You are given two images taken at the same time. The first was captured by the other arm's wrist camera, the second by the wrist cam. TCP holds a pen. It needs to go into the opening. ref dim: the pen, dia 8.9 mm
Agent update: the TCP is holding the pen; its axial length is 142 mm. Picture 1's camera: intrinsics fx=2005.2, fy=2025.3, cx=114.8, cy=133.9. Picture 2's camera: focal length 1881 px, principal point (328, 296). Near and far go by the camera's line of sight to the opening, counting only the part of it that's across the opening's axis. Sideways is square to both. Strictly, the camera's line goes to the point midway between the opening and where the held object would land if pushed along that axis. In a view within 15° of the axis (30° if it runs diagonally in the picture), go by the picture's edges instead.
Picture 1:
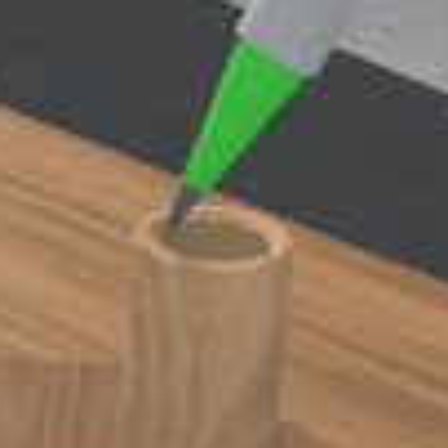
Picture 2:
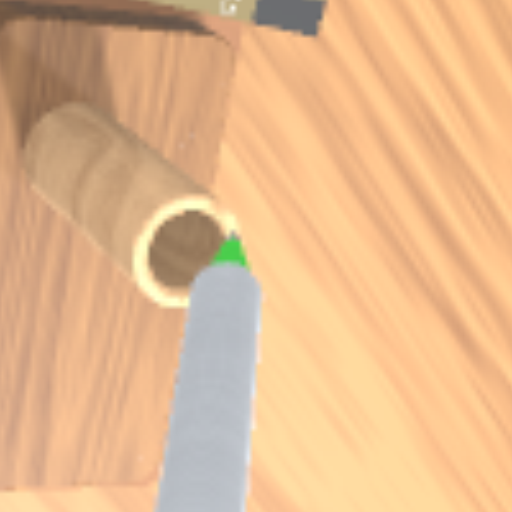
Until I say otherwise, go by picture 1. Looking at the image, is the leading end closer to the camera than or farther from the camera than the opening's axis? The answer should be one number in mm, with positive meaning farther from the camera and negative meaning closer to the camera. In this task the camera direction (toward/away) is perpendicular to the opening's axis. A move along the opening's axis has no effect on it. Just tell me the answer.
-4
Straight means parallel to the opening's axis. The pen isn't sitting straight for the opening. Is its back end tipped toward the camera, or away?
Away
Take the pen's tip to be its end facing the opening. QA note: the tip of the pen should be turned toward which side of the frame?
Right
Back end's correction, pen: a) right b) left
b
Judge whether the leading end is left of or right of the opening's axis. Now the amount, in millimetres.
left, 5 mm
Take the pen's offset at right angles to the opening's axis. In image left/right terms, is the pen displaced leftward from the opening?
Yes
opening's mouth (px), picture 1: (214, 234)
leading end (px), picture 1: (168, 228)
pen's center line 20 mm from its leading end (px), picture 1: (274, 53)
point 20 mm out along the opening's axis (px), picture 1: (230, 43)
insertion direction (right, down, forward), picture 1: [-0.06, 0.94, 0.35]
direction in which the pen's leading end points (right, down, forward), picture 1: [-0.51, 0.84, 0.19]
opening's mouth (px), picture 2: (189, 252)
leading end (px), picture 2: (234, 234)
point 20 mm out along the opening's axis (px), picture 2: (255, 308)
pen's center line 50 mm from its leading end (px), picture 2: (213, 406)
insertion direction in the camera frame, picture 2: [-0.47, -0.37, 0.80]
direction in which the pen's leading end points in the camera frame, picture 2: [0.00, -0.41, 0.91]
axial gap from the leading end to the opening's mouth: 2 mm
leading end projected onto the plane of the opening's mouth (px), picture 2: (227, 228)
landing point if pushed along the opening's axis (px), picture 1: (166, 247)
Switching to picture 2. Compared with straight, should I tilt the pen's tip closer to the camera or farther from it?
Closer to the camera.
